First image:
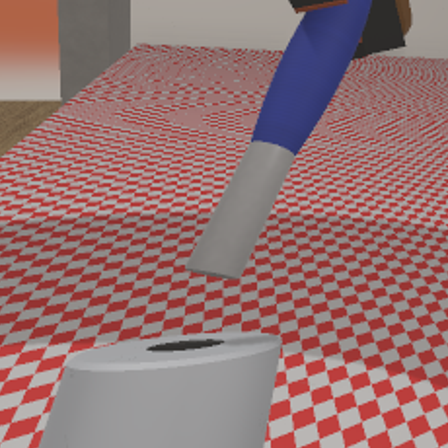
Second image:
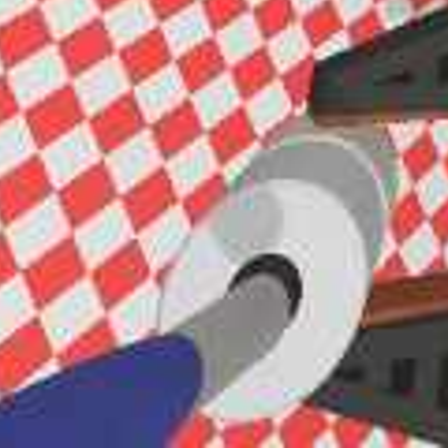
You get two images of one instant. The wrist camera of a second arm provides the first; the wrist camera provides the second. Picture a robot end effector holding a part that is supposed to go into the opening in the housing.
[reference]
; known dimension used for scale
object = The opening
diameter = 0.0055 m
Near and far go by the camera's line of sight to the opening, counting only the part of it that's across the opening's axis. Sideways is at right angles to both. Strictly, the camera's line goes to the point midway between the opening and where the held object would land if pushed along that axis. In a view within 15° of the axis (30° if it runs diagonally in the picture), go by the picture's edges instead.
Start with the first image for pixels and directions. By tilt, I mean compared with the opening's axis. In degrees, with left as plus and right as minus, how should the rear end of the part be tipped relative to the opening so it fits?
+13°
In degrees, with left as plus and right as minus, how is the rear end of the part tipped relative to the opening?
-13°
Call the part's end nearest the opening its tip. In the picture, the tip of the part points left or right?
left
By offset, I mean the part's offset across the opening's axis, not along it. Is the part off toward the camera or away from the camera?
toward the camera
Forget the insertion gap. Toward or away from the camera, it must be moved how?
Away from the camera
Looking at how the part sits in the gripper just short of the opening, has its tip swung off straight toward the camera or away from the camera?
Its tip has swung 6° toward the camera.
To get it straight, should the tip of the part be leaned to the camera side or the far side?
Lean it 6° to the far side.
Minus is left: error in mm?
1 mm
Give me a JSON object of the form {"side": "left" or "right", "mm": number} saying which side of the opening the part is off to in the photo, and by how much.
{"side": "right", "mm": 1}
